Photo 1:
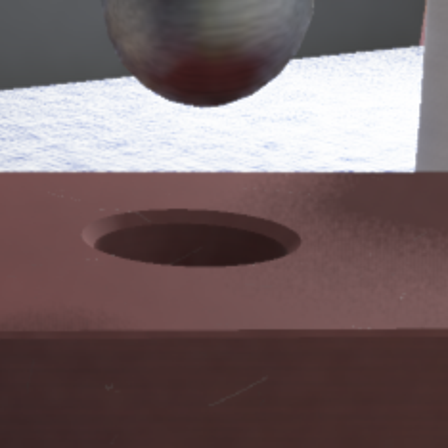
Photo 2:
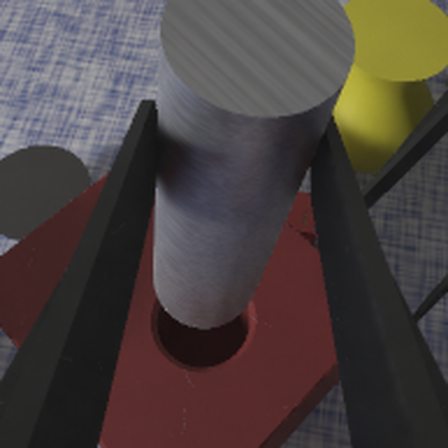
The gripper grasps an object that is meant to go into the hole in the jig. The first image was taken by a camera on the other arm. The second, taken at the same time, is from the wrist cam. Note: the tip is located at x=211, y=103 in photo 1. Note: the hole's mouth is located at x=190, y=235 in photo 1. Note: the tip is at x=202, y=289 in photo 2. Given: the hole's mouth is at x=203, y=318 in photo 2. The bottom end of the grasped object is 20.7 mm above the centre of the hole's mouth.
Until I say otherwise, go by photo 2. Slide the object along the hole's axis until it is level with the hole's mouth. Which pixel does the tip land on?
x=203, y=311

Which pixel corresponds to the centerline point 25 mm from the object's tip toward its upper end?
x=208, y=262

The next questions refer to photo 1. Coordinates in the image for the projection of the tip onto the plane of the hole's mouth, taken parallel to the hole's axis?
x=202, y=238

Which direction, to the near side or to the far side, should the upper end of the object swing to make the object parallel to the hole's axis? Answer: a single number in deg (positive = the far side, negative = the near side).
2

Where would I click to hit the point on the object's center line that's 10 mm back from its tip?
x=208, y=33

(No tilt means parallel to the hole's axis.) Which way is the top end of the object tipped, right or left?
It's tipped left.

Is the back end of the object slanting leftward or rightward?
It slants leftward.

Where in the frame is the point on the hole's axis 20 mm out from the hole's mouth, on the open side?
x=198, y=106

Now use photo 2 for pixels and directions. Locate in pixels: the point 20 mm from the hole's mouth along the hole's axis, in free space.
x=202, y=297
